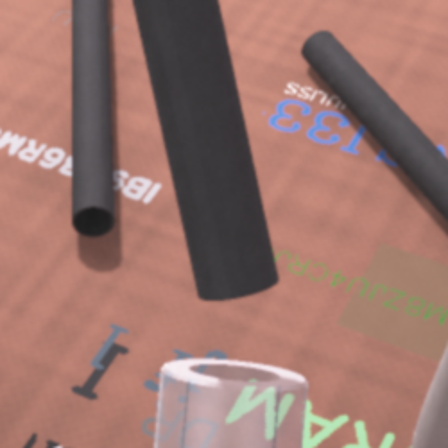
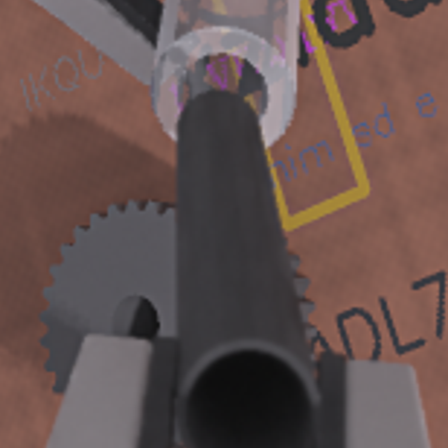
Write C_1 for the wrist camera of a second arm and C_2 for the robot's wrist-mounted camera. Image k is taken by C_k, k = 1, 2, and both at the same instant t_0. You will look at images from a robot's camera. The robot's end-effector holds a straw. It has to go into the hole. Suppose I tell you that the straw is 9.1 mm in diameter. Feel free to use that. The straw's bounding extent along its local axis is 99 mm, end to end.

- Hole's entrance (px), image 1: (234, 372)
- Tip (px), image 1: (238, 287)
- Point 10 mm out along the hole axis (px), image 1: (242, 281)
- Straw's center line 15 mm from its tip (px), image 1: (209, 155)
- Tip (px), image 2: (218, 132)
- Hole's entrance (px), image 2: (222, 95)
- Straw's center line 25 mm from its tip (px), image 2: (223, 179)
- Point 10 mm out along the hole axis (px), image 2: (217, 140)
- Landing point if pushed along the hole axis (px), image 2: (222, 91)
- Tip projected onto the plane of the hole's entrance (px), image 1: (231, 372)
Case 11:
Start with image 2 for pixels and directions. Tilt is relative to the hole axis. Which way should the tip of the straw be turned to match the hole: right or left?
Right
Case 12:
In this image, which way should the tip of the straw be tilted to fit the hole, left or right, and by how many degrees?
Right, 2.2 degrees
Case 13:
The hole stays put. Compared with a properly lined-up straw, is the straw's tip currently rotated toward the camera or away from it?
The tip is rotated 18.7° away from the camera.
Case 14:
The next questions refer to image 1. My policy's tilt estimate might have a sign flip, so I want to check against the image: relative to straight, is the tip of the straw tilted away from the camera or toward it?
The tip is tilted away from the camera.
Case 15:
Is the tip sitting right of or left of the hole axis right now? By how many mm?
0 mm
